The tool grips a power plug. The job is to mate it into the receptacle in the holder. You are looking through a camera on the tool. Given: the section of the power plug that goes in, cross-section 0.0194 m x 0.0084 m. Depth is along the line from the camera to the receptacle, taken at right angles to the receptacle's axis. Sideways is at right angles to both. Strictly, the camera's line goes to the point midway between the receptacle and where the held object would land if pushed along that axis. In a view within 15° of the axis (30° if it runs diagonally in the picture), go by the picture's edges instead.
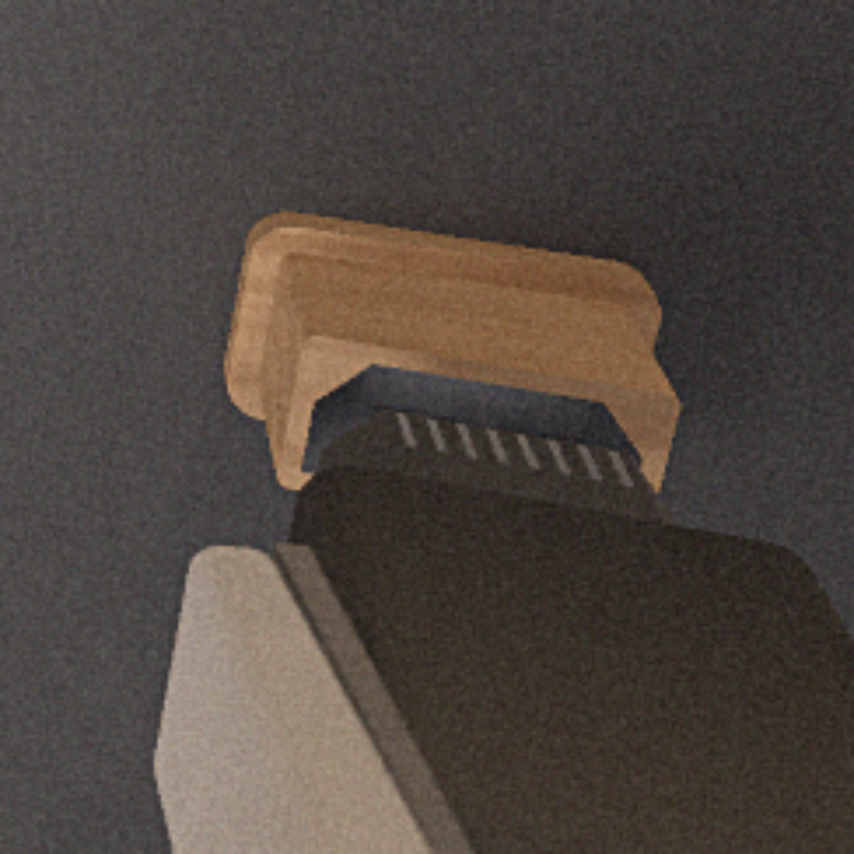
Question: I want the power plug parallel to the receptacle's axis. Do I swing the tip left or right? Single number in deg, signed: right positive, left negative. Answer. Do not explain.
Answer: 0

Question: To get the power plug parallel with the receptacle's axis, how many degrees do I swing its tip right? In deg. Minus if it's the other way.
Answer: 0

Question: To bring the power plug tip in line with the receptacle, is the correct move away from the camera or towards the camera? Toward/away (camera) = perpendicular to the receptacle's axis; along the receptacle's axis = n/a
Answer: Away

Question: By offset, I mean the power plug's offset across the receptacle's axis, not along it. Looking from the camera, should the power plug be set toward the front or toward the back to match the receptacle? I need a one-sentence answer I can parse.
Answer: It should be set toward the back.

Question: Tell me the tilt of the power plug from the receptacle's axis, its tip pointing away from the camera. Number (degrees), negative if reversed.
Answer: 0
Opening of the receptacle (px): (473, 442)
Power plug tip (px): (489, 489)
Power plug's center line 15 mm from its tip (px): (551, 649)
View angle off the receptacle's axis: 33°
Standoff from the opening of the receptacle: 10 mm
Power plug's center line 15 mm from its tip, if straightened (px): (551, 649)
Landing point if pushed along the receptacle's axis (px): (453, 397)
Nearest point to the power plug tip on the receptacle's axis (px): (510, 537)
